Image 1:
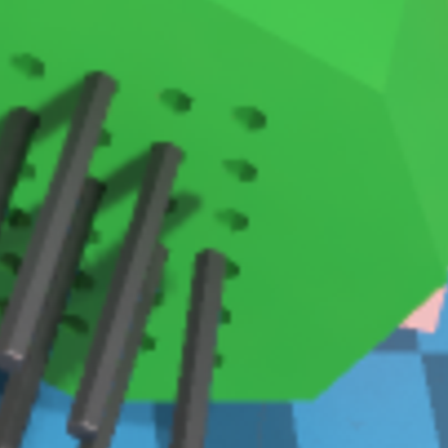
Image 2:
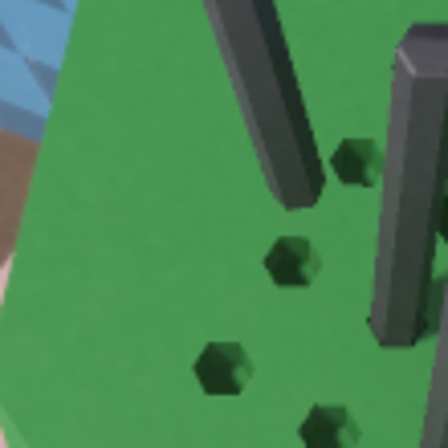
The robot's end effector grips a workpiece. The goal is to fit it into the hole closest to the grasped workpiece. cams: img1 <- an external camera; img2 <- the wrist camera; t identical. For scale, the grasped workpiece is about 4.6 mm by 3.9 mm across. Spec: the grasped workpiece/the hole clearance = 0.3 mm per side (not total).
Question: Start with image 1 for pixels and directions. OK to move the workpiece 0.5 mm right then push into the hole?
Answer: Not yet. Swing the workpiece's rear end 6.3 degrees left and 4.9 degrees farther from the camera, pivoting on its tip. Turn it 9.4 degrees clockwise, as seen from its rear end. Then make that move, and slide it straight in.
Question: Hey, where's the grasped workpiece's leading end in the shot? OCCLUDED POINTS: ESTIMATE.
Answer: [210, 258]
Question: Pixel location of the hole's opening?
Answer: [240, 170]
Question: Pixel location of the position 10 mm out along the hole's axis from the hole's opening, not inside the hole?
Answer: [224, 226]
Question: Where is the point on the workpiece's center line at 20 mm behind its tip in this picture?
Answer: [195, 374]
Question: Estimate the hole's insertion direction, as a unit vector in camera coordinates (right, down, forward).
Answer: [0.26, -0.70, 0.66]
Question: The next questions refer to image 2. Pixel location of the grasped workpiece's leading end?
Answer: [298, 186]
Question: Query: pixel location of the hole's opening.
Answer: [293, 262]
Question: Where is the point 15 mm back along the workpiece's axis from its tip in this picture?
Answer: [270, 100]
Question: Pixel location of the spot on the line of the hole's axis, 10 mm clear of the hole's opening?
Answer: [293, 212]
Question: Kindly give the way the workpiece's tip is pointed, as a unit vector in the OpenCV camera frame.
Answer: [0.12, 0.55, 0.83]
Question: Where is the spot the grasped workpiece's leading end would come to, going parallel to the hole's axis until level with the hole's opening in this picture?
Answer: [297, 267]
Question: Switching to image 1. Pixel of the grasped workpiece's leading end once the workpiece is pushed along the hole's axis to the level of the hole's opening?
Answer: [236, 168]
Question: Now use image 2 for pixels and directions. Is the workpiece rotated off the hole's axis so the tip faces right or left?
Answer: Right
